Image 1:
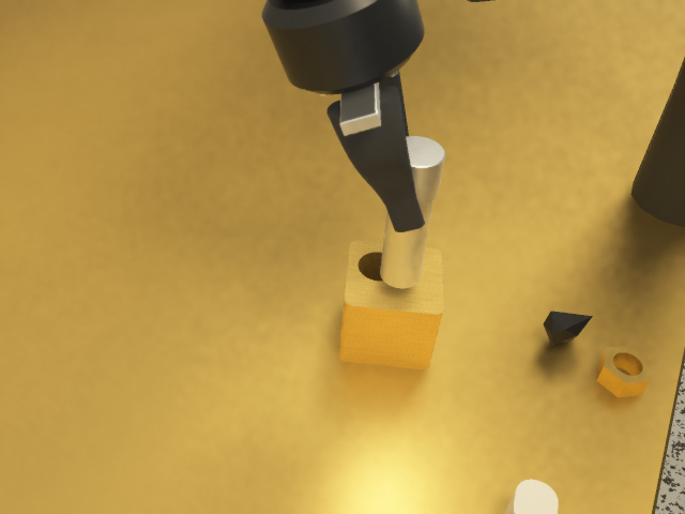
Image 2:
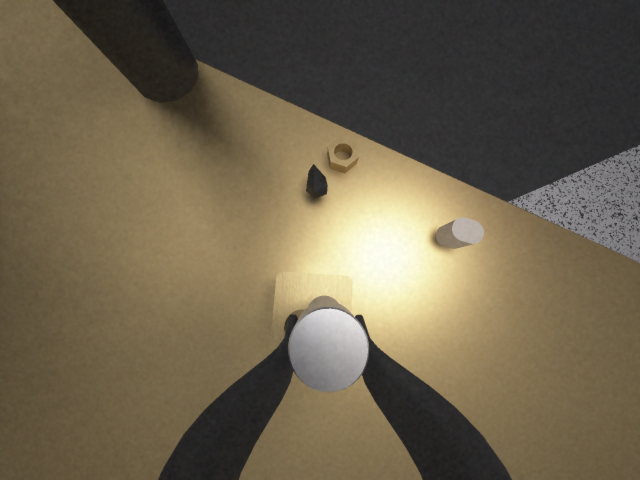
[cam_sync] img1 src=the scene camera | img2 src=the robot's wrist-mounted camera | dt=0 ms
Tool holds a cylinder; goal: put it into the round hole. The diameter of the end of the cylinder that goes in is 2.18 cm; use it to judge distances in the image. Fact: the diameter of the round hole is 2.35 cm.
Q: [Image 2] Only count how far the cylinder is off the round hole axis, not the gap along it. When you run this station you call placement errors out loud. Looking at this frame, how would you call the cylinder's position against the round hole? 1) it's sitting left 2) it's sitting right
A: 2
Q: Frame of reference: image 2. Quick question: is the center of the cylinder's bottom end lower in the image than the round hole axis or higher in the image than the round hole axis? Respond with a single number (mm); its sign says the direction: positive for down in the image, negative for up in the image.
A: -10.2
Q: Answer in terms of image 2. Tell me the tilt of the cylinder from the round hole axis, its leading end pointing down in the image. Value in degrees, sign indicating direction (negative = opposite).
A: -1.3
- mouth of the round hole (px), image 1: (378, 266)
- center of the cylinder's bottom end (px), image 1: (400, 273)
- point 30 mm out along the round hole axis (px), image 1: (384, 225)
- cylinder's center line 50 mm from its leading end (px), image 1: (410, 200)
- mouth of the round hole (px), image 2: (302, 327)
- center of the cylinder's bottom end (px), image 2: (324, 313)
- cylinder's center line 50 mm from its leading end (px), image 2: (326, 329)
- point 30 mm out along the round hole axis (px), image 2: (298, 337)
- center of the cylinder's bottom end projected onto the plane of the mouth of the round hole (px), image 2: (323, 311)
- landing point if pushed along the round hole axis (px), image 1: (398, 285)
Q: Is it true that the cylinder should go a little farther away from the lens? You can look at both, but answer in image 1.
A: Yes
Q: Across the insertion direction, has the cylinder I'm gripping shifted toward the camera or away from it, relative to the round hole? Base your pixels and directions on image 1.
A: It has shifted toward the camera.
